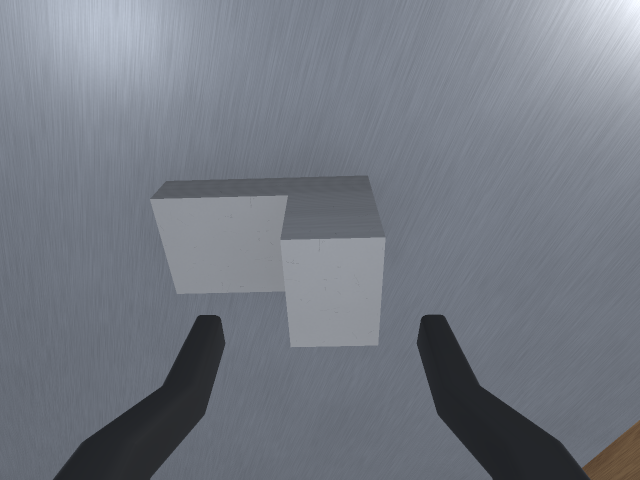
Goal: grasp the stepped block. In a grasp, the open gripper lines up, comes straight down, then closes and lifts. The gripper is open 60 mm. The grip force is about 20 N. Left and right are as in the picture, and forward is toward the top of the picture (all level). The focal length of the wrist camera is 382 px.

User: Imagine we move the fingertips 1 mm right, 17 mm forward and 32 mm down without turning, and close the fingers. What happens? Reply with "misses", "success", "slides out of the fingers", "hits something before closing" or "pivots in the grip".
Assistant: success

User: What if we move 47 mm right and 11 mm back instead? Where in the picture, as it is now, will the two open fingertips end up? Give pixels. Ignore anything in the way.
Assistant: [372, 356] and [559, 356]
